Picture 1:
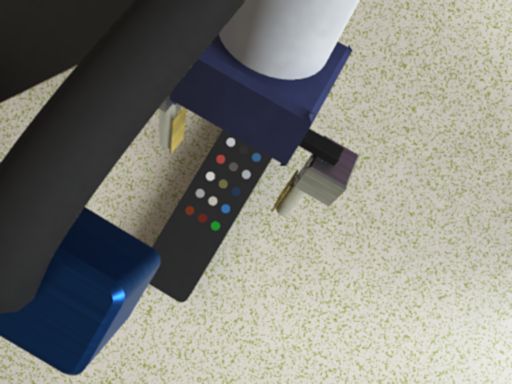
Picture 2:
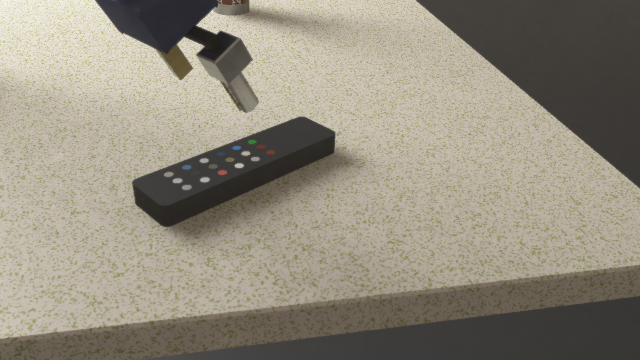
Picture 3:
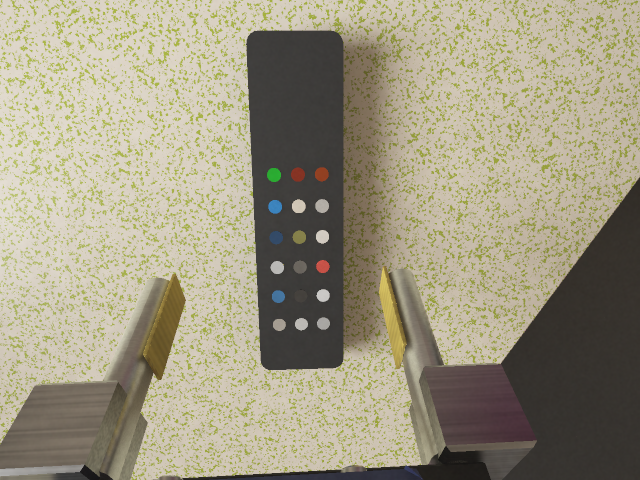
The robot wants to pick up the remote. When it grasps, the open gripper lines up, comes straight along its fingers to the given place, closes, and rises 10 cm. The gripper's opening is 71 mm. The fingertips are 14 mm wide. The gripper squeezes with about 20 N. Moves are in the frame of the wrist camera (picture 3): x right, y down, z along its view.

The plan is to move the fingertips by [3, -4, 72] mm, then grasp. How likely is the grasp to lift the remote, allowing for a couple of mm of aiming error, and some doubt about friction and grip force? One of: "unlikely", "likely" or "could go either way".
likely

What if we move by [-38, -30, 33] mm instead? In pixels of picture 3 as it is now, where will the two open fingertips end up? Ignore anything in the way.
[125, 211] and [284, 206]

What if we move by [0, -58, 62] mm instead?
[226, 160] and [361, 157]
